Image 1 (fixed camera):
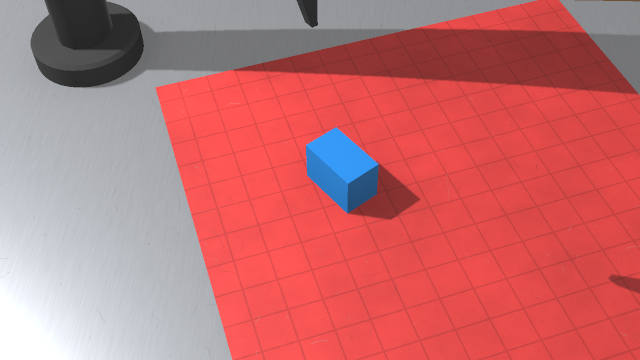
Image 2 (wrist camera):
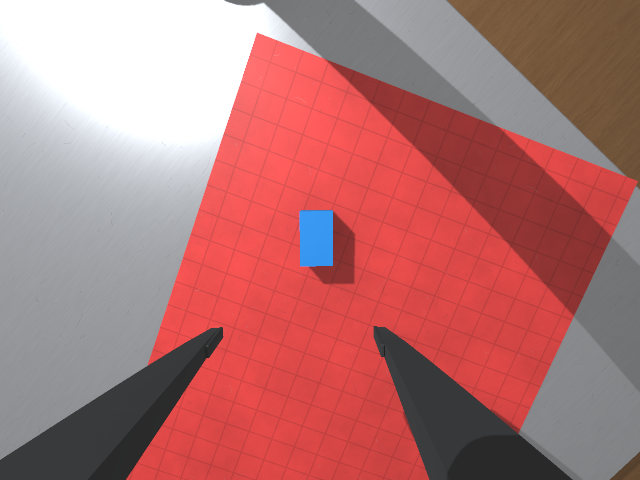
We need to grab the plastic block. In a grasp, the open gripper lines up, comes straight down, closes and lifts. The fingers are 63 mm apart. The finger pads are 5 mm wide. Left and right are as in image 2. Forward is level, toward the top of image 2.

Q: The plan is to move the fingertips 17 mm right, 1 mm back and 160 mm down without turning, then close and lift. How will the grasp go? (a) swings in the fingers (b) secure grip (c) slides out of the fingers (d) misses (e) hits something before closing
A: c

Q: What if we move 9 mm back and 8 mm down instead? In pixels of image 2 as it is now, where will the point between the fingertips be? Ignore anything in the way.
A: (300, 344)

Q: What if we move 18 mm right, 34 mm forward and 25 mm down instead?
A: (339, 243)

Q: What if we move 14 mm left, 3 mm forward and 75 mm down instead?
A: (284, 281)

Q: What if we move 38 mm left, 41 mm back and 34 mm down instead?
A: (232, 382)

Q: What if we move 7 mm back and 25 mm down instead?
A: (301, 325)

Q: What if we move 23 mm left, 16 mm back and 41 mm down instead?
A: (260, 331)

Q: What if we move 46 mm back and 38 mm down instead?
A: (303, 386)
